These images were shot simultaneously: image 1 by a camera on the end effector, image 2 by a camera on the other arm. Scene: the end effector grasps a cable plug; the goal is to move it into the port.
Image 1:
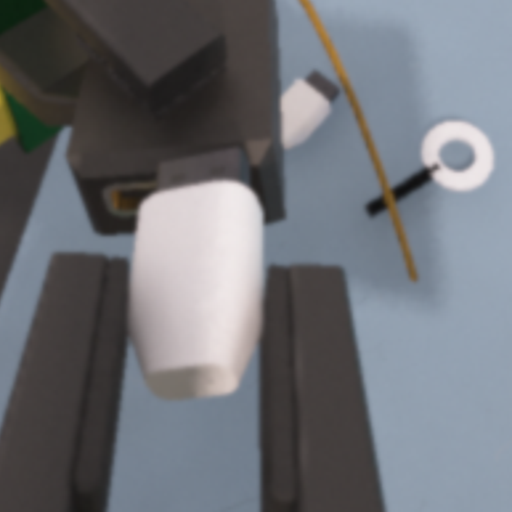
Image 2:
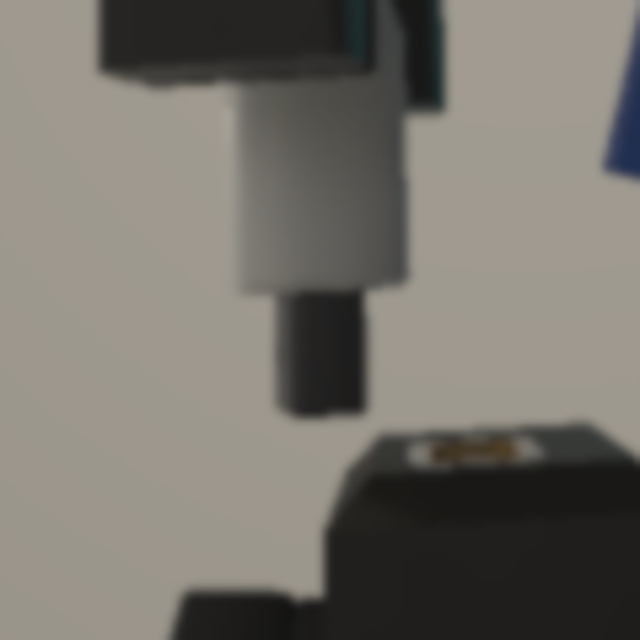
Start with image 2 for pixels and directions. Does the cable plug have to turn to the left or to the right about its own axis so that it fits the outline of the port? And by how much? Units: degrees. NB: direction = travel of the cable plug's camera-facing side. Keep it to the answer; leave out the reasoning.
left, 10 degrees

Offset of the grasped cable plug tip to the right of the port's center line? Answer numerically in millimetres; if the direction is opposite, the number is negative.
-8.7

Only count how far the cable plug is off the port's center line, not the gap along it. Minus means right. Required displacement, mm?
-8.7 mm

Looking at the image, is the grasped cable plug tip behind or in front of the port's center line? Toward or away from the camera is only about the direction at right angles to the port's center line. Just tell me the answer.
behind

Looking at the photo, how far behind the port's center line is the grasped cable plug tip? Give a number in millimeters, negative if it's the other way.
8.8

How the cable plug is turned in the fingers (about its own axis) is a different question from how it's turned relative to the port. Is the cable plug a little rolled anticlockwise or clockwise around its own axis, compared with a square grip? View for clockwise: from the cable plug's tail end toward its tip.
anticlockwise

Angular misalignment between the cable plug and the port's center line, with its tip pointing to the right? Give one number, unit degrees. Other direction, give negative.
0
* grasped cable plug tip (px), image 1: (204, 164)
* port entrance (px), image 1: (154, 197)
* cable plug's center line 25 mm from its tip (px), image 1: (192, 355)
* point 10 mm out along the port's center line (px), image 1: (147, 263)
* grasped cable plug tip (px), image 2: (319, 412)
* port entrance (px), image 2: (473, 450)
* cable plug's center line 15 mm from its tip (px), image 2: (316, 157)
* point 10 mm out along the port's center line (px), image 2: (466, 262)
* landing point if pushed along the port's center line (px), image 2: (320, 446)
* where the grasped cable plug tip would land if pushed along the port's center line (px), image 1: (204, 152)
